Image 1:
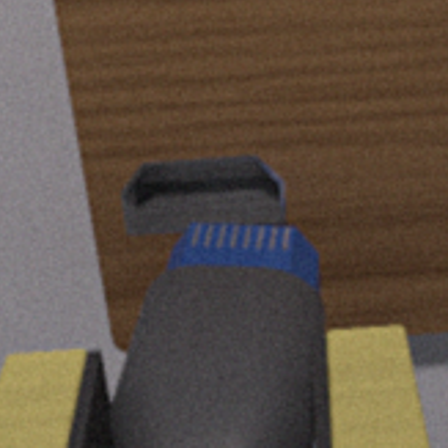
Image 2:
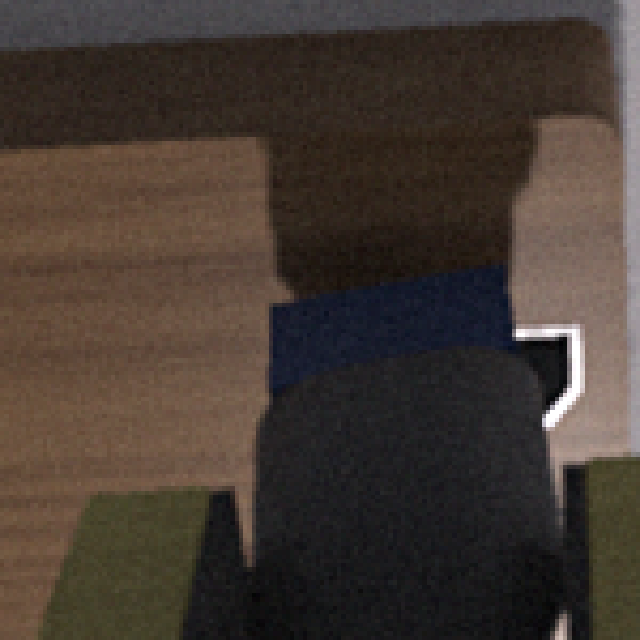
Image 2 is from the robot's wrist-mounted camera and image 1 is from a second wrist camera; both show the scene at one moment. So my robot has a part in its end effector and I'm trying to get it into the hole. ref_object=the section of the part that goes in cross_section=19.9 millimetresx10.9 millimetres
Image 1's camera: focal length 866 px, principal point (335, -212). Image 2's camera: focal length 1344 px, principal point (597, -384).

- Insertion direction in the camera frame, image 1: [-0.06, -0.37, 0.93]
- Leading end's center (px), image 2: (394, 324)
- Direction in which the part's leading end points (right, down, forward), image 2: [-0.19, -0.42, 0.89]
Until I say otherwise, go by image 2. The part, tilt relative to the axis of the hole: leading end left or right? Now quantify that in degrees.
Left, 7.8 degrees
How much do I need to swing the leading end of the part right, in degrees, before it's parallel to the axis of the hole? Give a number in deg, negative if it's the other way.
7.8
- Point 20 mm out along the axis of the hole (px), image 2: (452, 620)
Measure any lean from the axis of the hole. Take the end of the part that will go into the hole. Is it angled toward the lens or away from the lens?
Toward the lens
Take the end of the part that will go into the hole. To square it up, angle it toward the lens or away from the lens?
Away from the lens
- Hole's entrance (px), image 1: (203, 194)
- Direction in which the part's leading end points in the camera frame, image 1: [0.07, -0.31, 0.95]
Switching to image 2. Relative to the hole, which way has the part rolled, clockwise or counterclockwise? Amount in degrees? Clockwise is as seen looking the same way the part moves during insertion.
0.0 degrees
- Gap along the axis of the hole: 1 mm
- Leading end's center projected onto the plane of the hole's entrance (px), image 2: (396, 309)
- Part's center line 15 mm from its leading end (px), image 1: (225, 358)
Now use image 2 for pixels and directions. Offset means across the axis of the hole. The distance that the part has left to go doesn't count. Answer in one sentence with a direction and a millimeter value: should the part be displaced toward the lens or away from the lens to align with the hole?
It should be displaced 9 mm away from the lens.
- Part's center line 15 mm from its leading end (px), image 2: (405, 497)
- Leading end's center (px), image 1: (246, 255)
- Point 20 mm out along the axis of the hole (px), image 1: (189, 338)
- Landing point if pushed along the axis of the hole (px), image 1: (246, 245)
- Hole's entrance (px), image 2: (461, 385)
